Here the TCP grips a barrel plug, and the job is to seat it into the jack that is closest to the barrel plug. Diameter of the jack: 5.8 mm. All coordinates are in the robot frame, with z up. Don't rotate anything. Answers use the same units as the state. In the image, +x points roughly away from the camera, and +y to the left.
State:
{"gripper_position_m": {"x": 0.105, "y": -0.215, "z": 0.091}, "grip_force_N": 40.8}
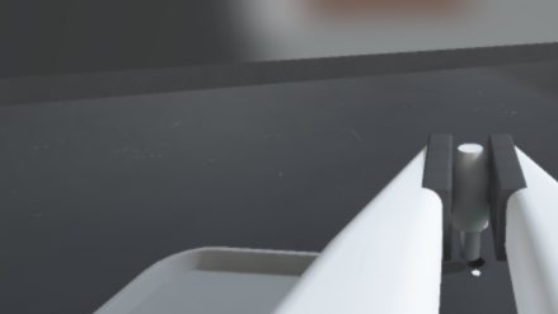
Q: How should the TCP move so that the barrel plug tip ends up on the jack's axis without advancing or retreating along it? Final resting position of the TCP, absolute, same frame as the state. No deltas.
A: {"x": 0.107, "y": -0.217, "z": 0.091}

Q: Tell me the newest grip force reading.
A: 40.8 N
